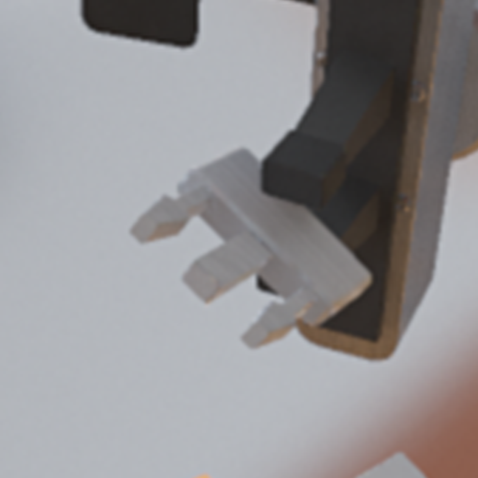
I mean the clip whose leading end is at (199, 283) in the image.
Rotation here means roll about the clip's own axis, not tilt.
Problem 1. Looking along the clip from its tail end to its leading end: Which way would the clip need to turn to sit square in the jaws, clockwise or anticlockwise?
clockwise
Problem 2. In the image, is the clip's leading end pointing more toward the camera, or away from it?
toward
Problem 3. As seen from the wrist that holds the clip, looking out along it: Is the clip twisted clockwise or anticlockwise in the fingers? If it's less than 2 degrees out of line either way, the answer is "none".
anticlockwise
